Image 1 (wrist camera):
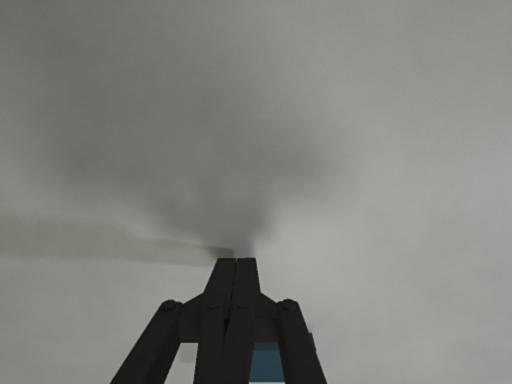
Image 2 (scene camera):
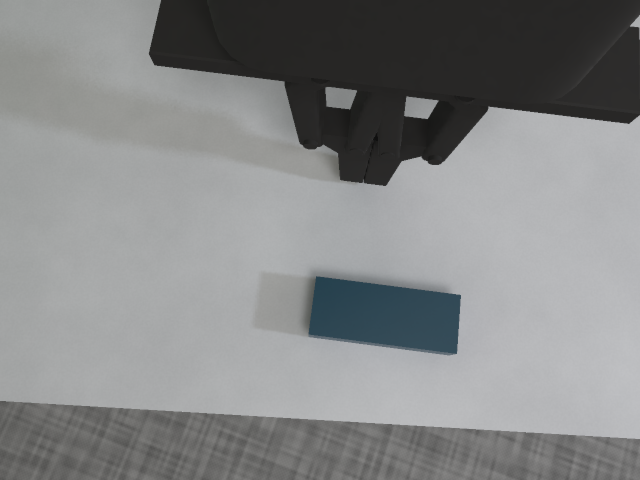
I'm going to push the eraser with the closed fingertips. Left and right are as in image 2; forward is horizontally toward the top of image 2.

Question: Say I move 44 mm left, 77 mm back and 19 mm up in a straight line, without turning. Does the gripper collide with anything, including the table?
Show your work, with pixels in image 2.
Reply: Path of the gripper's tip: (364, 171) to (235, 375)
Height above the table: 6 mm to 25 mm
Nothing is in the way.
Answer: No.
